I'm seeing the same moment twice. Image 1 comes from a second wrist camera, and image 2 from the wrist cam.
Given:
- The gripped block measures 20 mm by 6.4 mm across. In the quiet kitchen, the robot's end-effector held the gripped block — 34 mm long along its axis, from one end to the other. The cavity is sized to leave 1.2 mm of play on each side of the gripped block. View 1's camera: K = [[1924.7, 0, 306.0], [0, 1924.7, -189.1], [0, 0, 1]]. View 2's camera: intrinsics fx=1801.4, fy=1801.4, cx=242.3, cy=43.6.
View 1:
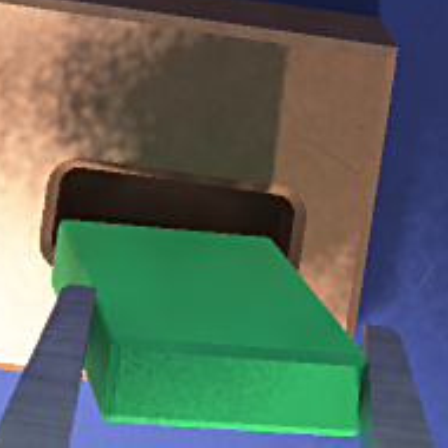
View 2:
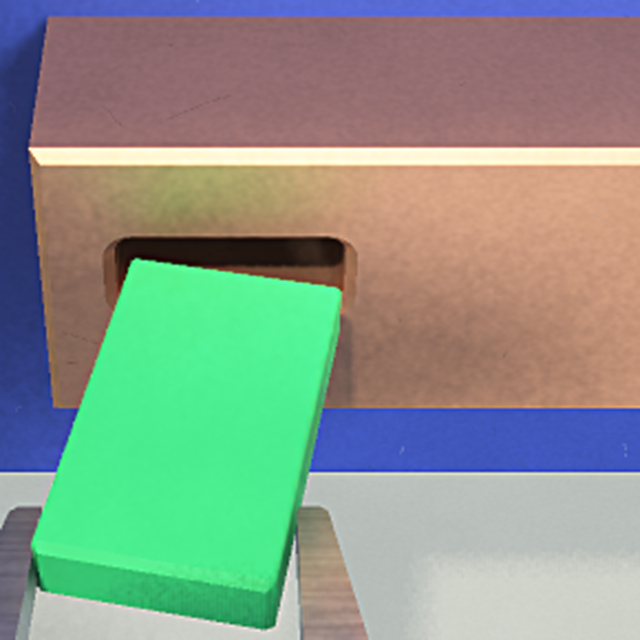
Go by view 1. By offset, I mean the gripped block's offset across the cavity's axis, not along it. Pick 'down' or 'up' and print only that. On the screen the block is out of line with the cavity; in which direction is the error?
down
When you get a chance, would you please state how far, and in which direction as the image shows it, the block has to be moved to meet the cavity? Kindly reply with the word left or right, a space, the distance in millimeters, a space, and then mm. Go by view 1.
right 0.9 mm
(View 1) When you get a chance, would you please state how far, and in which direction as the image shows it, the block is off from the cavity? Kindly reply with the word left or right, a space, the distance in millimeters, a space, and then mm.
left 0.9 mm
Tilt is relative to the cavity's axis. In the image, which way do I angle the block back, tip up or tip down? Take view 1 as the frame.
Tip down
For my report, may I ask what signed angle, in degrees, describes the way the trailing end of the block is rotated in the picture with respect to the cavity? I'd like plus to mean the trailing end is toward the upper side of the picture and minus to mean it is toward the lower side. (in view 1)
-2°
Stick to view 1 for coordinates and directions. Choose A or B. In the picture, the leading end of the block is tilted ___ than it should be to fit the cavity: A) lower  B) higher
B
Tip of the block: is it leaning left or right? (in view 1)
Left.
